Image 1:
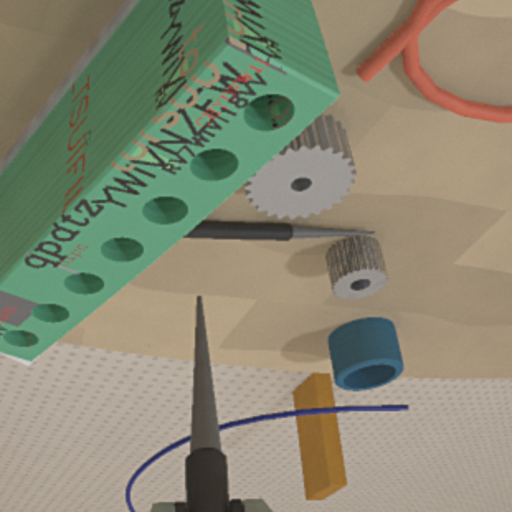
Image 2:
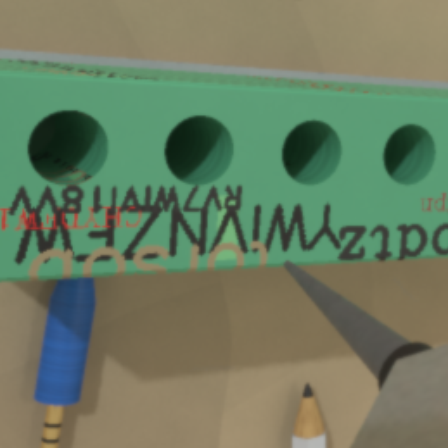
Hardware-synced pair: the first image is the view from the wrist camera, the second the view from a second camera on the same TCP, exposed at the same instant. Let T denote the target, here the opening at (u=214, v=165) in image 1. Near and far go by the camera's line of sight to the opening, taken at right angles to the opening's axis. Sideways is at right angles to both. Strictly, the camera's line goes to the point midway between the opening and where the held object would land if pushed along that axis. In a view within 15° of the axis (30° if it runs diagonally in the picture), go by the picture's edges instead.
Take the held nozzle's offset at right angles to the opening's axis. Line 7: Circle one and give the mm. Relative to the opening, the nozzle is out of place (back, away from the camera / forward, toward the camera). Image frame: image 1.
Forward, toward the camera, 9 mm

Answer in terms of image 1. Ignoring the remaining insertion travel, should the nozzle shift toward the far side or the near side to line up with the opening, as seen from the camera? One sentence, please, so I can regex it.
It should shift toward the far side.

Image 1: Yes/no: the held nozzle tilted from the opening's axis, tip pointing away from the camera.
Yes

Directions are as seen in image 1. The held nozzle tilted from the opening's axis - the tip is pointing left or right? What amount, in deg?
Right, 1°

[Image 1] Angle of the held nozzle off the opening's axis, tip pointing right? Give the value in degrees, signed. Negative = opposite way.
+1

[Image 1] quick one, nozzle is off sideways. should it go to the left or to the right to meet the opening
to the right
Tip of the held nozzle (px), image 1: (199, 297)
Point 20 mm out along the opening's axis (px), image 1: (220, 227)
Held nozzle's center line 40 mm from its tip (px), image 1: (206, 468)
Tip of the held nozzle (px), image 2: (287, 264)
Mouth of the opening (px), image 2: (199, 150)
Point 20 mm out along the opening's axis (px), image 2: (244, 166)
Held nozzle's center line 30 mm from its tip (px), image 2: (377, 346)
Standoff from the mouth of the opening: 44 mm
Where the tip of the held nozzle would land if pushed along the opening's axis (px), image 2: (179, 208)
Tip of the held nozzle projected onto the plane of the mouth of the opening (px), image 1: (187, 143)

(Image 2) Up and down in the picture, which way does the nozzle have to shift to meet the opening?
Up

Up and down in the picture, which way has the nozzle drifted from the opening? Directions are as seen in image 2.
Down

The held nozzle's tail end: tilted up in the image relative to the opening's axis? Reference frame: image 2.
No
